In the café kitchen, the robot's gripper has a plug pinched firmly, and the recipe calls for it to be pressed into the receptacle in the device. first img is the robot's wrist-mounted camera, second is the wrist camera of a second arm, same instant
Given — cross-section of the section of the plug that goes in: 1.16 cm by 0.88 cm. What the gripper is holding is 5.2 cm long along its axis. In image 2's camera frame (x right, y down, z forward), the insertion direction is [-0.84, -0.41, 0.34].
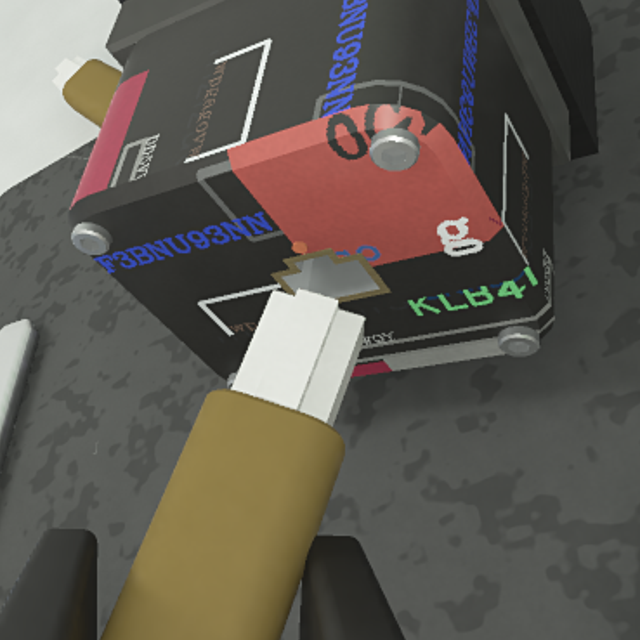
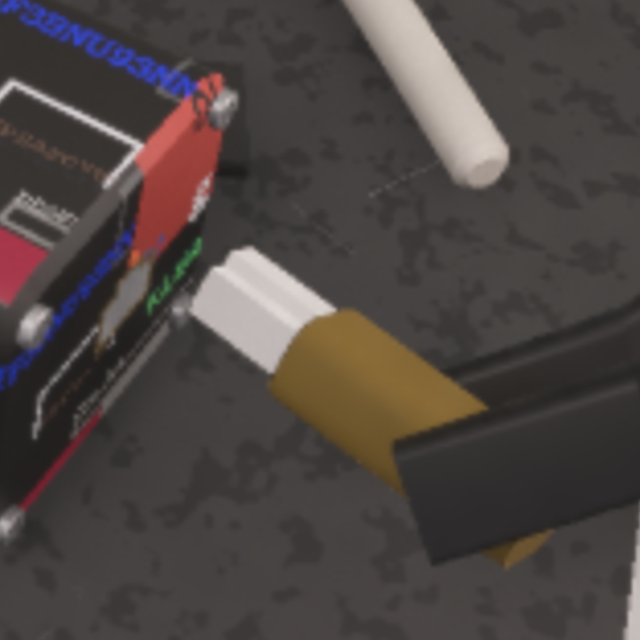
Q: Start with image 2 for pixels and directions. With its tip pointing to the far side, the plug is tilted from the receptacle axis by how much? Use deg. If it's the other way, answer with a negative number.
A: +9
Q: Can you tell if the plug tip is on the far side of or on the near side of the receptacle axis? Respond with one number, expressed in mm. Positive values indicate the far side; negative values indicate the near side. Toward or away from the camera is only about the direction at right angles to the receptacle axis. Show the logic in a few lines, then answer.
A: Image 2: tip at [221, 284], receptacle at [125, 301]
Image 1: tip at [319, 315], receptacle at [330, 282]
Let g be the gap along the axis, d the offset away from image 2's camera, and s the offset downward in image 2
s ≈ -7.7 mm
In image 2 it looks 10.0 mm out along the axis: 0.97 g + 0.26 d = 10.0
In image 1 it looks -0.7 mm across the axis (right is positive): 0.96 d - 0.28 s = -0.7
Solving: g = 11.1 mm, d = -3.0 mm
Final answer: -3.0
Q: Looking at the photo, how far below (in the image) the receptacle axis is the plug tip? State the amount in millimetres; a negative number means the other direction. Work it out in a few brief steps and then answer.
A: Tip at [221, 284], receptacle at [125, 301]
Gap along the axis ≈ 11.2 mm
Pushed straight in, it lands at [147, 246]
Its miss has a component of 59.2 px toward the top of the picture
Scale that way ≈ 7.66 px/mm
Offset = 59.2 / 7.66 = 7.7 mm
Final answer: -7.7
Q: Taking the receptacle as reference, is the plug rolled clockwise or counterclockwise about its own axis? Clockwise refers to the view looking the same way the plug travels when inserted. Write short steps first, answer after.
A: Across its tip, its midline runs from [206, 312] to [237, 255]
Matched to the receptacle, that would run from [216, 306] to [226, 260]
So it's rolled about 30° clockwise
Final answer: clockwise
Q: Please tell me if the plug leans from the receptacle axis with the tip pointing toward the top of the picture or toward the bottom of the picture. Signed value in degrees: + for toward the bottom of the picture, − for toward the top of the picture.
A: -9
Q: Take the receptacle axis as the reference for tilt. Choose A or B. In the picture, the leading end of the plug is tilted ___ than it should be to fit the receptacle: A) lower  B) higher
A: B
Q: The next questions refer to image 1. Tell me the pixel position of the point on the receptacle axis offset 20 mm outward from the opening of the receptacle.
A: [309, 410]
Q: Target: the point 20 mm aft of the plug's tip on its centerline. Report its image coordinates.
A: [261, 461]
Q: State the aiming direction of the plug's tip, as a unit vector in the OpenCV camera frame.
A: [0.38, -0.81, 0.44]
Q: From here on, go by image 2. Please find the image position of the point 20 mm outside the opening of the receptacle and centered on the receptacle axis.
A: [258, 370]
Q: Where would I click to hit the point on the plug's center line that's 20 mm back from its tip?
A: [340, 372]
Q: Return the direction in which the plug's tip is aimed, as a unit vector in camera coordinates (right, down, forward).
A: [-0.71, -0.52, 0.48]
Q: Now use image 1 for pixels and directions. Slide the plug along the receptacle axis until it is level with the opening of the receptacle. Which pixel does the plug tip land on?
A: [330, 245]
